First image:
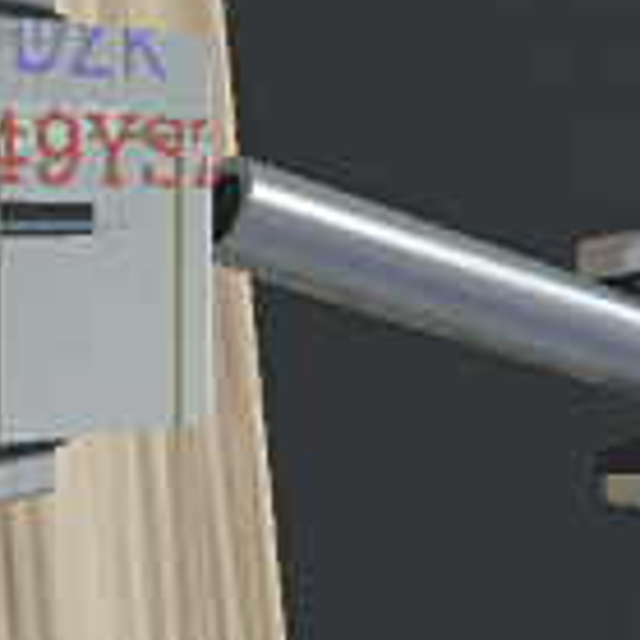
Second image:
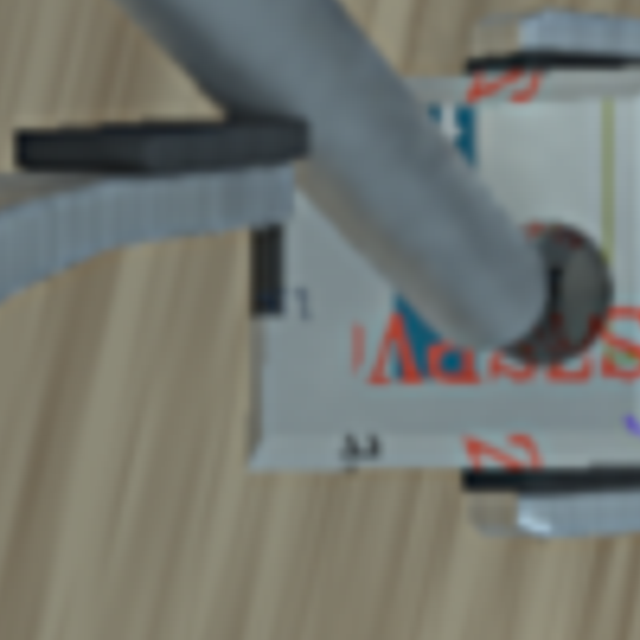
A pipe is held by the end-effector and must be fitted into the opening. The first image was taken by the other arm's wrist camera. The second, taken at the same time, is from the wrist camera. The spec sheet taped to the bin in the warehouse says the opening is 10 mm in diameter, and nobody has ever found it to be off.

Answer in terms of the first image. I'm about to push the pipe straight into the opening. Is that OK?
No. Tilt the pipe's rear end 16 degrees toward the top of the picture and 7 degrees away from the viewer, pivoting on its tip. Shift the pipe 1.4 mm toward the viewer. Then guide it straight in.
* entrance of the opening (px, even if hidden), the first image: [156, 204]
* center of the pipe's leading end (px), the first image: [220, 207]
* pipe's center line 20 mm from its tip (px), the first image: [426, 276]
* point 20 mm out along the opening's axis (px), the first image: [364, 206]
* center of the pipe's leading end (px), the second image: [485, 289]
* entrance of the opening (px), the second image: [543, 293]
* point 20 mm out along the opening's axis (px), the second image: [421, 286]
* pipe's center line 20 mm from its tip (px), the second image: [396, 187]
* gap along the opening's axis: 6.8 mm
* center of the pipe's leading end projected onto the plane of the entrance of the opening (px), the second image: [524, 291]
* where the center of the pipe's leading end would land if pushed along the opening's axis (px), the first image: [145, 207]

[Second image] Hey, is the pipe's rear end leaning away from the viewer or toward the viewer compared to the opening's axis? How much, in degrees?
6 degrees toward

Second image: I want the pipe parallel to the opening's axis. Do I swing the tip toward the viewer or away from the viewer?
toward

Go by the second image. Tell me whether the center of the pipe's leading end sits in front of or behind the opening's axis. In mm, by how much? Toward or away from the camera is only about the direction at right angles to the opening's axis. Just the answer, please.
1.4 mm behind
